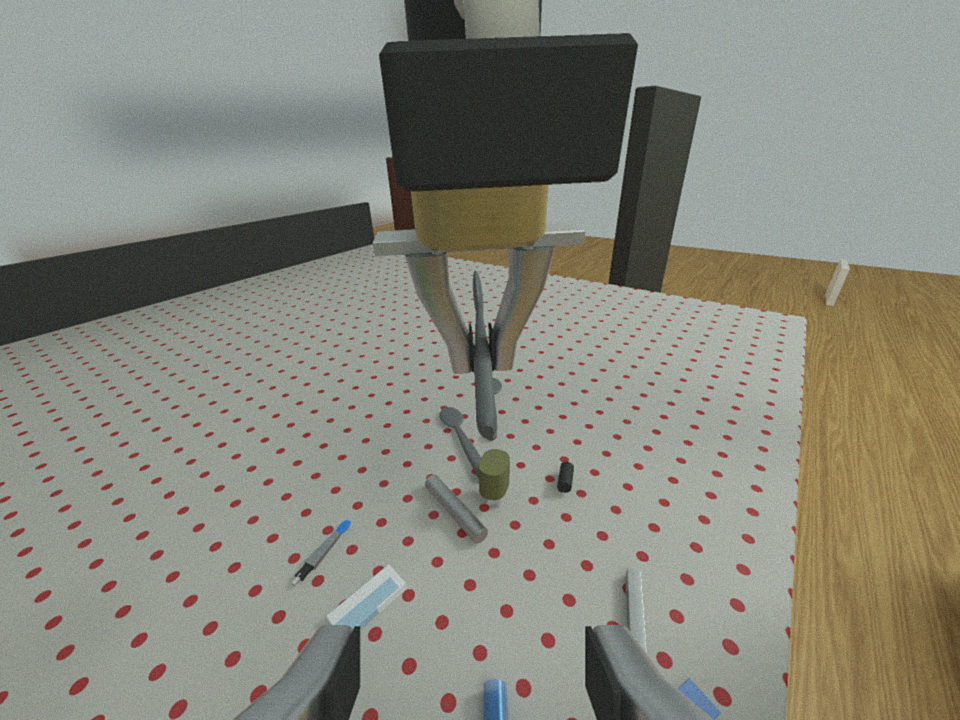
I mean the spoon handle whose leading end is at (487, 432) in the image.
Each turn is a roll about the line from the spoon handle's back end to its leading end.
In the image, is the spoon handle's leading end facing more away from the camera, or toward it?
toward

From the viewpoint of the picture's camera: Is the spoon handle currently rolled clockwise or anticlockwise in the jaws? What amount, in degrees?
5° anticlockwise

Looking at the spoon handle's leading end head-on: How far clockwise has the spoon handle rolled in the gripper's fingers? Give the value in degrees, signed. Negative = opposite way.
-5
